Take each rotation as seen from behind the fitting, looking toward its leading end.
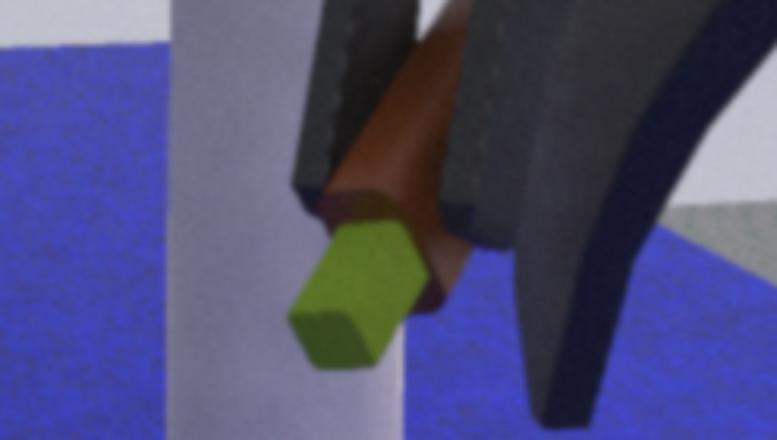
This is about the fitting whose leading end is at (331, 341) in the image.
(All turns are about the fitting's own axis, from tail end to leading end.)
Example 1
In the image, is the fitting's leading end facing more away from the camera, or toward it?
toward
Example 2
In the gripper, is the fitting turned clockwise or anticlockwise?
clockwise
